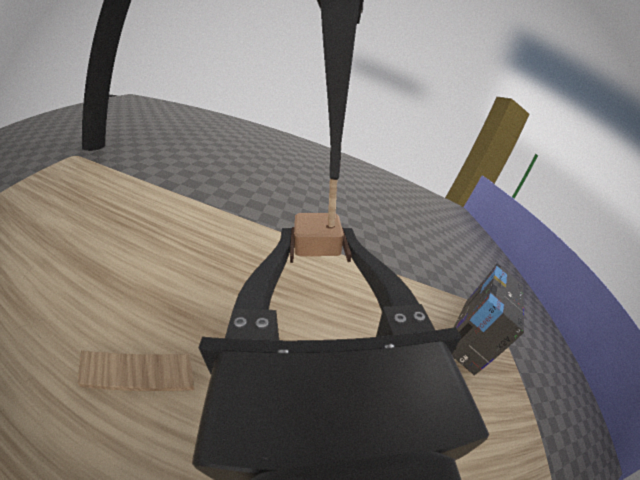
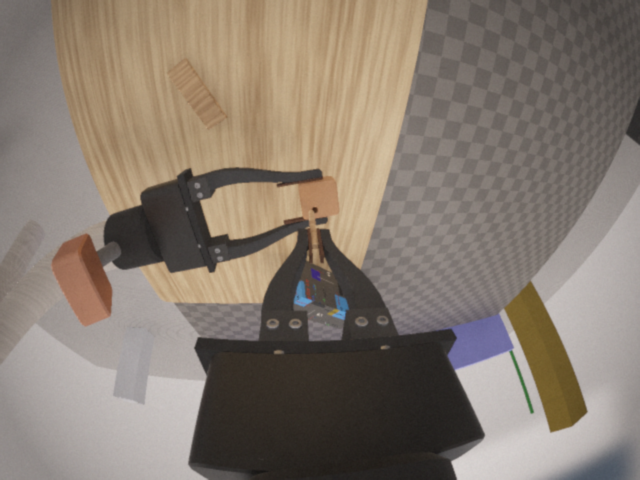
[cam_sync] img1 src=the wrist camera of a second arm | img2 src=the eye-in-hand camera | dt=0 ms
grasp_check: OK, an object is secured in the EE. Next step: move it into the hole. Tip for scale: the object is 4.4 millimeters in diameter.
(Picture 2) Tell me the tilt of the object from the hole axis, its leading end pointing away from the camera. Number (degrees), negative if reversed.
1.0
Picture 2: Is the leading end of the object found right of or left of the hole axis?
left
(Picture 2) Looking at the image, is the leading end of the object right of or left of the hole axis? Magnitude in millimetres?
3.4 mm left
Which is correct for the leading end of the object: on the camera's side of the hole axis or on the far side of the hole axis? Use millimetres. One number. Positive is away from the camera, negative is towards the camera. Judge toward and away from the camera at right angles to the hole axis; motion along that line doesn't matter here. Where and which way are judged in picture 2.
0.1
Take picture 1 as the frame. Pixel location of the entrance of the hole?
x=330, y=226
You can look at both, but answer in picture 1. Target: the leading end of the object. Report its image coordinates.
x=331, y=225
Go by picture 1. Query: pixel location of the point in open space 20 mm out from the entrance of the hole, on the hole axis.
x=331, y=197
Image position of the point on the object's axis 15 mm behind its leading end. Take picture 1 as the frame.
x=332, y=204
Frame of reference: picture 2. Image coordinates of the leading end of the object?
x=311, y=212
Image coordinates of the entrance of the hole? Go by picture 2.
x=314, y=210
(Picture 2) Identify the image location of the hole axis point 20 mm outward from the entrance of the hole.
x=317, y=219
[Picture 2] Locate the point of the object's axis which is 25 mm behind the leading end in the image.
x=312, y=224
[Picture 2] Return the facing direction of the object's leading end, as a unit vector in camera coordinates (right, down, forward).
[-0.07, -0.46, 0.89]
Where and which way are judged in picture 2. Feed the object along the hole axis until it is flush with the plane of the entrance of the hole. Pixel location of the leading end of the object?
x=310, y=211
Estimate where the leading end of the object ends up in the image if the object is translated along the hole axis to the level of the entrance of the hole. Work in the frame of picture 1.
x=331, y=228
